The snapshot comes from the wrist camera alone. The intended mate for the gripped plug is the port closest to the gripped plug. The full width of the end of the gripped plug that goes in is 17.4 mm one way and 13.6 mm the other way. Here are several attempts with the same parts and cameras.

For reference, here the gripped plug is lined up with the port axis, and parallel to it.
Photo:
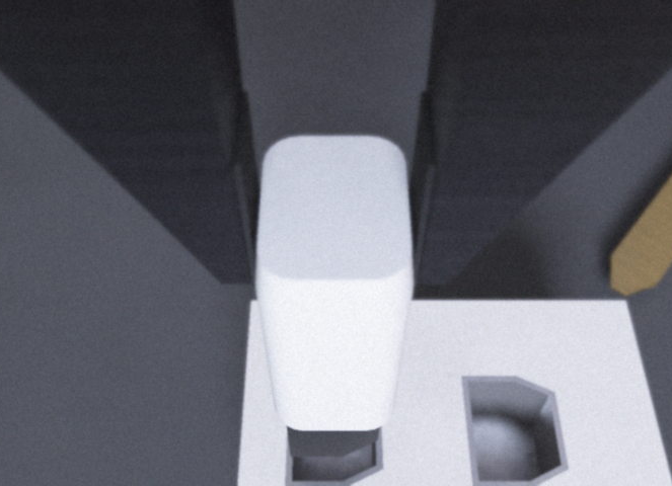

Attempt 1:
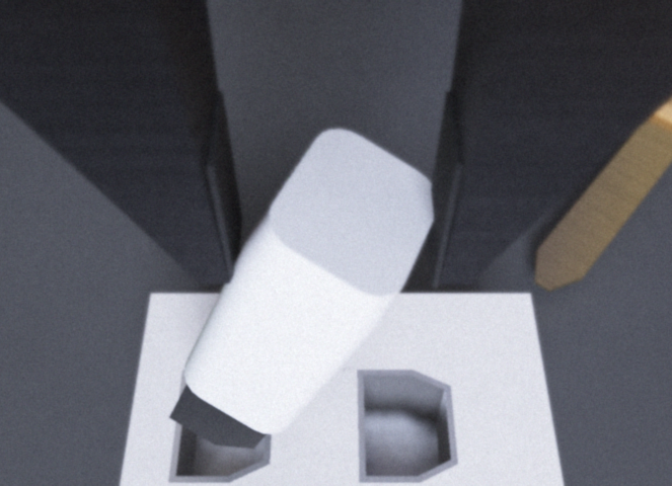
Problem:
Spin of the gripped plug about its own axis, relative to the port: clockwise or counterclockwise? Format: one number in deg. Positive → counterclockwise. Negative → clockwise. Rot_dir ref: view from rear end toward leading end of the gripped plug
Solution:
-24
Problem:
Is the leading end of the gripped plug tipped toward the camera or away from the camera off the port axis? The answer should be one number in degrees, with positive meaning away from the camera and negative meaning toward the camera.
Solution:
7
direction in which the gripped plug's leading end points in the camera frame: [-0.36, 0.54, 0.76]

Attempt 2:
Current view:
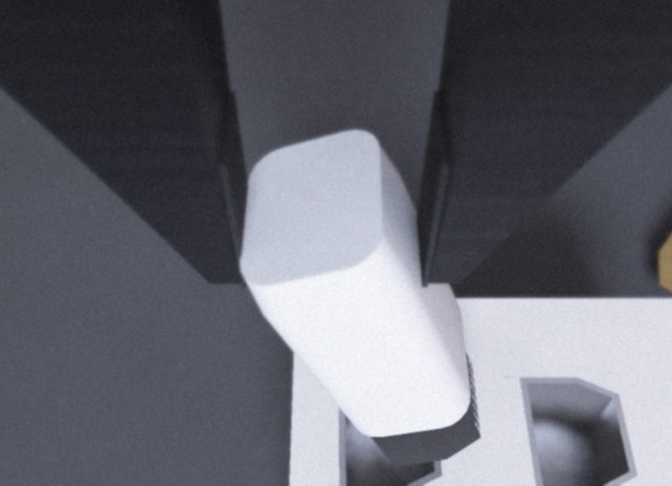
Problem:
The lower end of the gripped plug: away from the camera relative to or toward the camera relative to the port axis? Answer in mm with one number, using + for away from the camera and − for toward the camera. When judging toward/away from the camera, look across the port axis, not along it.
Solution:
2.9
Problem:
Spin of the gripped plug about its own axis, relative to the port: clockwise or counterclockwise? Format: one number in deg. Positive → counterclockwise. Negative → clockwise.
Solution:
0
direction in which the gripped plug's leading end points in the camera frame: [0.35, 0.58, 0.74]
